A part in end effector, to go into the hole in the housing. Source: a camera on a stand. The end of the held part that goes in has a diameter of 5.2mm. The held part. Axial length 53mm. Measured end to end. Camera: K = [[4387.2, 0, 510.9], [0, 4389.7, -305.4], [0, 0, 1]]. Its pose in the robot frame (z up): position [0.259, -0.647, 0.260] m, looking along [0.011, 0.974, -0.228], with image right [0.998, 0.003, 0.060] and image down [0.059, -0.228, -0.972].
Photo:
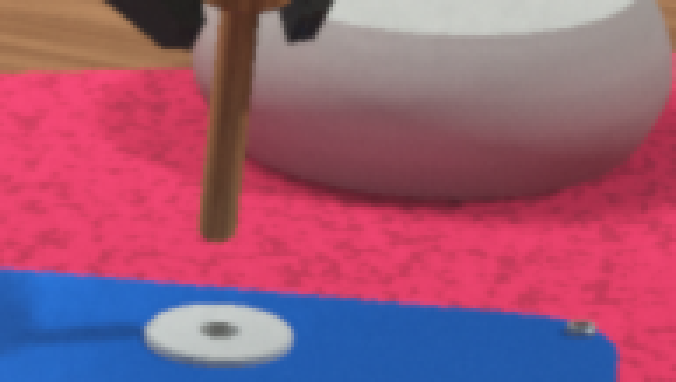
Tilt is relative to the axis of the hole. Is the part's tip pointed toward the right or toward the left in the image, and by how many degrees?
Toward the left, 2.9°
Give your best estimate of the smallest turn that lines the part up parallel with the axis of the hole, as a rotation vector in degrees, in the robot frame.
[-5, -3, 0]
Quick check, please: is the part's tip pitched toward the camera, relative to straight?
No
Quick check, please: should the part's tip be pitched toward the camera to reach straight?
Yes
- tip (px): (216, 237)
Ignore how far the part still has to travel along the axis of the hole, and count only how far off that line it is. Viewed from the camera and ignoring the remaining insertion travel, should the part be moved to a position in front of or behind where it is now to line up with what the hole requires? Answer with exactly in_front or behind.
in_front
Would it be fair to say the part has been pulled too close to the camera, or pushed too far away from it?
pushed
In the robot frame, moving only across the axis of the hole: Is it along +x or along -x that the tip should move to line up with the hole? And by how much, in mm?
+x, 1 mm
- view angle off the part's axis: 64.0°
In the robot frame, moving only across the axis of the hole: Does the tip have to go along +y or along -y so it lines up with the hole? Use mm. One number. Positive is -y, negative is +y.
4
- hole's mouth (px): (219, 330)
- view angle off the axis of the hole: 68.4°
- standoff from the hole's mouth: 11 mm
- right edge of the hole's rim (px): (240, 331)
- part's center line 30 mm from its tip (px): (238, 27)
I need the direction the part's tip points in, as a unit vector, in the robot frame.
[-0.06, 0.10, -0.99]
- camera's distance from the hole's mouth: 58.0 cm
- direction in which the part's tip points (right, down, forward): [-0.11, 0.94, 0.32]
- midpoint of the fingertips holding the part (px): (247, 33)
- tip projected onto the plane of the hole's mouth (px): (212, 319)
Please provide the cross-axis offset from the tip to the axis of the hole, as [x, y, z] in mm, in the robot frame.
[1.2, -3.8, 0.0]
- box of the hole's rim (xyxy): [197, 322, 240, 338]
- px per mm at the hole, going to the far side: 2.8
